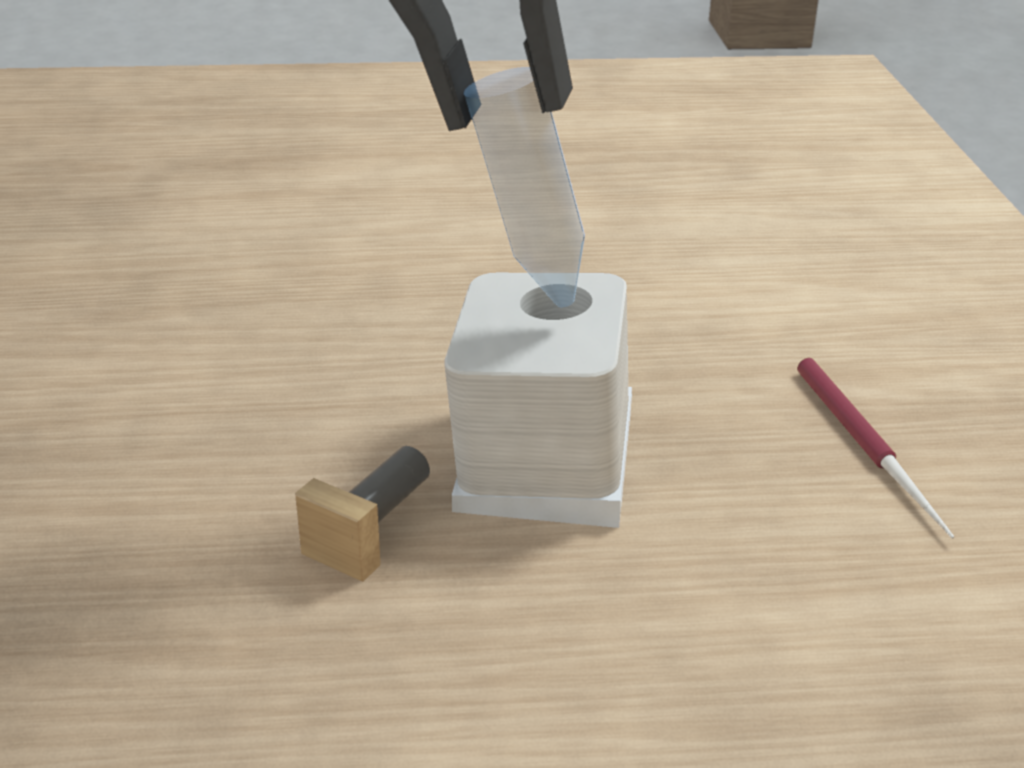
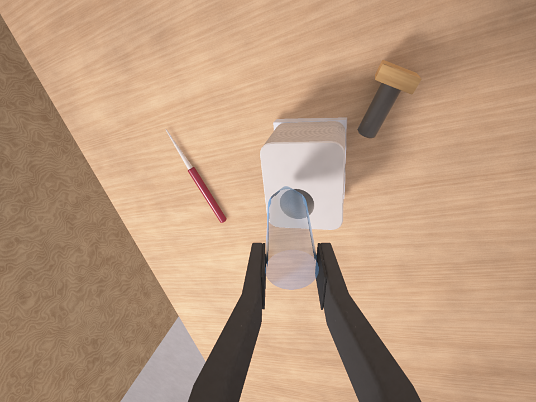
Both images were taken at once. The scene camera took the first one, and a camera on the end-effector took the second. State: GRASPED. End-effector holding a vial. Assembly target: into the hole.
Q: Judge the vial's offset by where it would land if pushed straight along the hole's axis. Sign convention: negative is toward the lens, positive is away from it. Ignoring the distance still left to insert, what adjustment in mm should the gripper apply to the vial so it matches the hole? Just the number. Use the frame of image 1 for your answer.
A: 16.9
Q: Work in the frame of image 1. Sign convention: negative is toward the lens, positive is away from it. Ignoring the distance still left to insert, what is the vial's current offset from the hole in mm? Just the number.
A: -16.9
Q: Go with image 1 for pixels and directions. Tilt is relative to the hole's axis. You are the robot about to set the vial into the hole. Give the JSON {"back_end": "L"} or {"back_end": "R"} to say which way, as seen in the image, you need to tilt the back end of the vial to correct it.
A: {"back_end": "R"}
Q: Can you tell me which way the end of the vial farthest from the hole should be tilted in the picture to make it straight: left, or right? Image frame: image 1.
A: Right
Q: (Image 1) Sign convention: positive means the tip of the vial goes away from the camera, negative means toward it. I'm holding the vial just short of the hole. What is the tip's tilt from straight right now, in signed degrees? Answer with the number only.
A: -3
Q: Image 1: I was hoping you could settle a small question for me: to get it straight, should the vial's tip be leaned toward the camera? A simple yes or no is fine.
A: No
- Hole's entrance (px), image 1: (556, 301)
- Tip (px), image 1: (565, 302)
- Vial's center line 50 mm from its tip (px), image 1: (525, 164)
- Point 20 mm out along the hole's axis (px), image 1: (553, 250)
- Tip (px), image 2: (286, 189)
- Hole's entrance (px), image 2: (296, 204)
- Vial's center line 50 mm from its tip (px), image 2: (289, 234)
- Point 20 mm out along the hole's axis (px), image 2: (292, 219)
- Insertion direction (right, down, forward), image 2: [0.23, -0.49, 0.84]
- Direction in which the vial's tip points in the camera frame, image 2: [0.02, -0.51, 0.86]
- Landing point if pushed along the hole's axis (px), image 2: (288, 184)
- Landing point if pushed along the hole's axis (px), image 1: (566, 325)
